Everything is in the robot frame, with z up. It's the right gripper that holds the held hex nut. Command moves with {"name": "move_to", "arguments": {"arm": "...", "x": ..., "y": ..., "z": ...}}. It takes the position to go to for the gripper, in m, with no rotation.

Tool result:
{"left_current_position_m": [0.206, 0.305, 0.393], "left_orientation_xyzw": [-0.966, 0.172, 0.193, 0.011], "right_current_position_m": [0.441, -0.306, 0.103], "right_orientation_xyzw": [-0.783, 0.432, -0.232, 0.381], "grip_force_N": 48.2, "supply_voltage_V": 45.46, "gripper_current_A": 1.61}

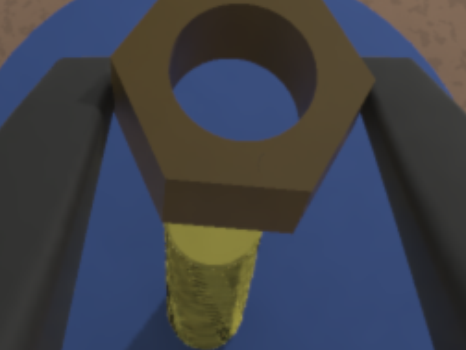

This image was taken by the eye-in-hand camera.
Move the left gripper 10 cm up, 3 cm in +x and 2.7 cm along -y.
{"name": "move_to", "arguments": {"arm": "left", "x": 0.236, "y": 0.278, "z": 0.493}}

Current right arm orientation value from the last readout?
[-0.783, 0.432, -0.232, 0.381]
